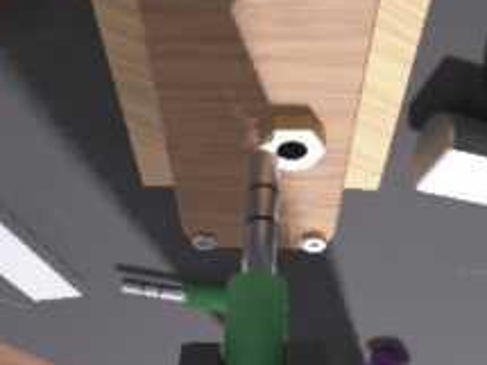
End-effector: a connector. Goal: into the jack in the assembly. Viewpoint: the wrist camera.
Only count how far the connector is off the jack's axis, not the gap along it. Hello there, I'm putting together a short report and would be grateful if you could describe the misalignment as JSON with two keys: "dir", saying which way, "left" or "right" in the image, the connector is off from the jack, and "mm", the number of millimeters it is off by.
{"dir": "left", "mm": 5.7}

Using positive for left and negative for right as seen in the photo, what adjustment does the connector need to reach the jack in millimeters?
-5.7 mm

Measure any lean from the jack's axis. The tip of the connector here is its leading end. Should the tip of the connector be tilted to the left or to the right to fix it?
The tip should be tilted to the left.

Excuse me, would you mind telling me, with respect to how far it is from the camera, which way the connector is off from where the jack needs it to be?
Too near the camera
